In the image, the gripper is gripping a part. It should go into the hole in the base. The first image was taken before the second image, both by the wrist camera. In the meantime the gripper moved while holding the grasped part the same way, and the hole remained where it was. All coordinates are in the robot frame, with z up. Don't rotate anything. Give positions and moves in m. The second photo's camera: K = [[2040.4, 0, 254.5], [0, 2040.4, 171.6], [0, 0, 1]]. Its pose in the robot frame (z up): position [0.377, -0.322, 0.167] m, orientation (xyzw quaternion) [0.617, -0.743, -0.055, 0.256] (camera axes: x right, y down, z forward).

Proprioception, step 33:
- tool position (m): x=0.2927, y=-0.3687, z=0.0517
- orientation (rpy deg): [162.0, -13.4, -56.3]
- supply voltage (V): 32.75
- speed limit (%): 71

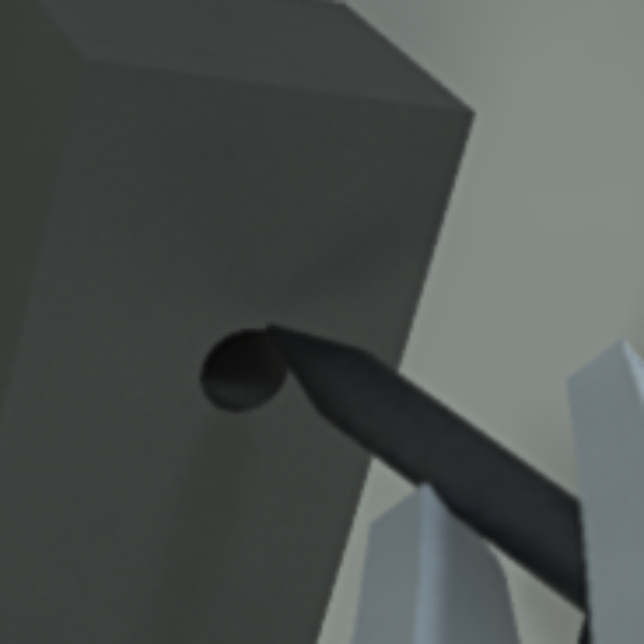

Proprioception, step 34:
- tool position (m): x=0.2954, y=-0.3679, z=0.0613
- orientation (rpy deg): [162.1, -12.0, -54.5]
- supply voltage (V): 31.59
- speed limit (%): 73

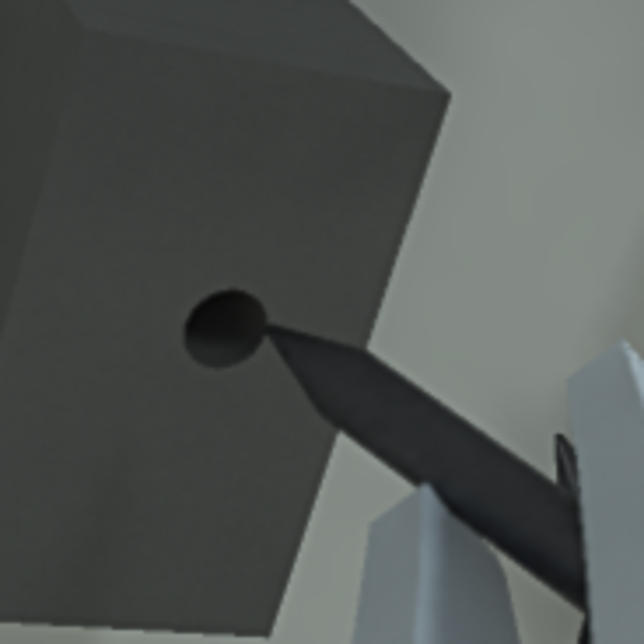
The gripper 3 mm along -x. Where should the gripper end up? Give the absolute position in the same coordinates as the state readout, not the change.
x=0.2924, y=-0.3679, z=0.0613
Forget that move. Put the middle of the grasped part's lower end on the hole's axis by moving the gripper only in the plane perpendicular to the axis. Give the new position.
x=0.2891, y=-0.3674, z=0.0613
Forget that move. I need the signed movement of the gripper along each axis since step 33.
x=0.0027, y=0.0008, z=0.0096
